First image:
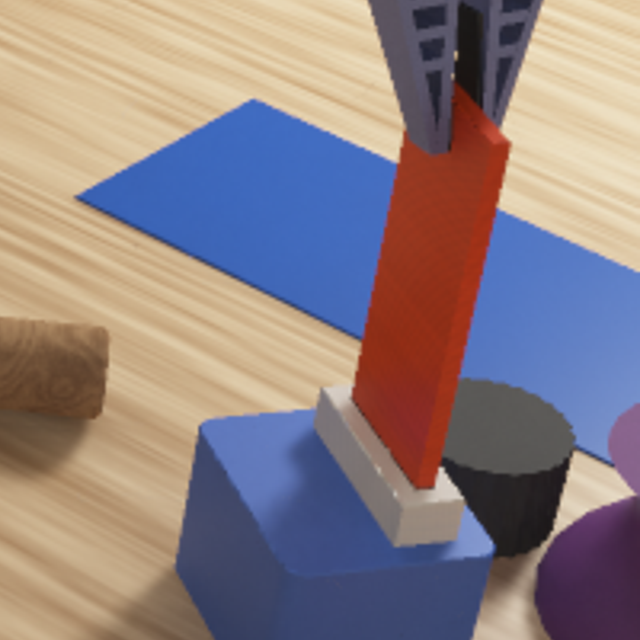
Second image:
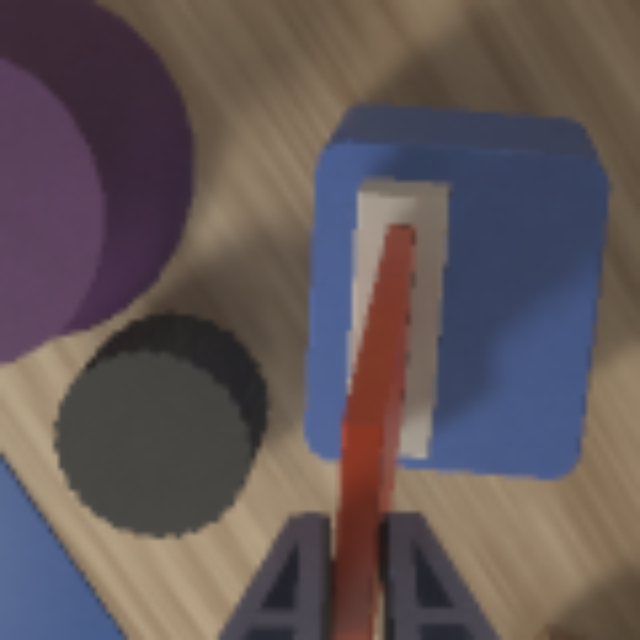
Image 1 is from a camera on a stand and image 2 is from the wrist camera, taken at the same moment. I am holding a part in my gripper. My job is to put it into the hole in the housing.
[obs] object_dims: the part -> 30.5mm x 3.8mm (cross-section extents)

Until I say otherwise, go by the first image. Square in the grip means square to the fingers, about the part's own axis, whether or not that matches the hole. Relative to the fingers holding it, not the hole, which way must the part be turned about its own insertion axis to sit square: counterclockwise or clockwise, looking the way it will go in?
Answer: Counterclockwise
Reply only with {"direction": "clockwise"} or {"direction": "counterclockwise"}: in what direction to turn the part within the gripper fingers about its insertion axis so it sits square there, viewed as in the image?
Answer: {"direction": "counterclockwise"}
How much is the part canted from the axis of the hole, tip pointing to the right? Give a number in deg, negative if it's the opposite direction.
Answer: 0
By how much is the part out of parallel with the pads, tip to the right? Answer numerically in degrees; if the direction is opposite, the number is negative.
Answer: -5
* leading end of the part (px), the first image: (391, 441)
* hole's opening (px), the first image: (391, 441)
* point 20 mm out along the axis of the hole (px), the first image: (410, 356)
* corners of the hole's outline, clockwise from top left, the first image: (349, 396), (368, 394), (435, 488), (415, 490)
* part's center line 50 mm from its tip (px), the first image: (438, 221)
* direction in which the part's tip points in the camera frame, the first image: [-0.02, 0.84, 0.55]
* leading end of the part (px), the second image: (394, 328)
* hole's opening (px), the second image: (394, 329)
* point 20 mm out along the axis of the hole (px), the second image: (385, 376)
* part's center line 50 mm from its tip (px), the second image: (371, 467)
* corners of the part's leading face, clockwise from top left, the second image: (388, 224), (415, 226), (401, 428), (375, 426)
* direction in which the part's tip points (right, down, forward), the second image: [0.10, -0.37, 0.92]
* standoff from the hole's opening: 0.2 mm
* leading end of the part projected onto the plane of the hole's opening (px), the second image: (395, 328)
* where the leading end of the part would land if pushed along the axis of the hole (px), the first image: (391, 442)
